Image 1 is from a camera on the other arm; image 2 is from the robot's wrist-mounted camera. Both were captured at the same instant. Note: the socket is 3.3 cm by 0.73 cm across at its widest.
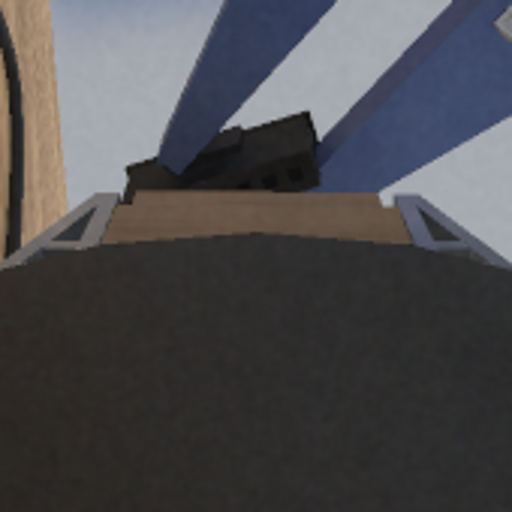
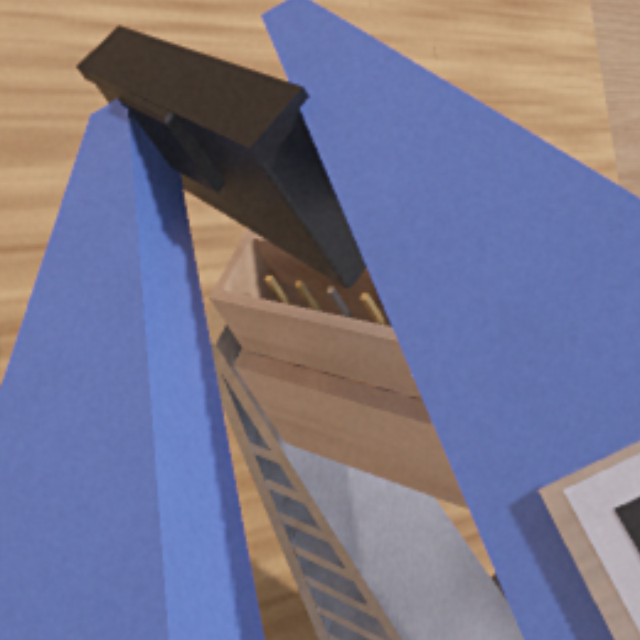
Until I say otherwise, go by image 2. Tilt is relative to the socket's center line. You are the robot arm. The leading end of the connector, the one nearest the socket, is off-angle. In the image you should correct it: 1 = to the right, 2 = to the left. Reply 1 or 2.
2
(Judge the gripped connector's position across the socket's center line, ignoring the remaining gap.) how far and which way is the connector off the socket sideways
3.8 mm left
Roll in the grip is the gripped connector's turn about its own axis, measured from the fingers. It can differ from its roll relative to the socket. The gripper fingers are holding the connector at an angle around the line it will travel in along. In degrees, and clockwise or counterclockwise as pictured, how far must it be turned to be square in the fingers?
31 degrees, clockwise
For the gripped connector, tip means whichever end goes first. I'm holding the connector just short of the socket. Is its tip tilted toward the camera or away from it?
Away from the camera.
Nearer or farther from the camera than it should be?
farther
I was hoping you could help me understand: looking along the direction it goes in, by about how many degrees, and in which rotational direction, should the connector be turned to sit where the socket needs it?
18° counterclockwise
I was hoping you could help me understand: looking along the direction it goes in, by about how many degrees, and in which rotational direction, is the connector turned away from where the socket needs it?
18° clockwise
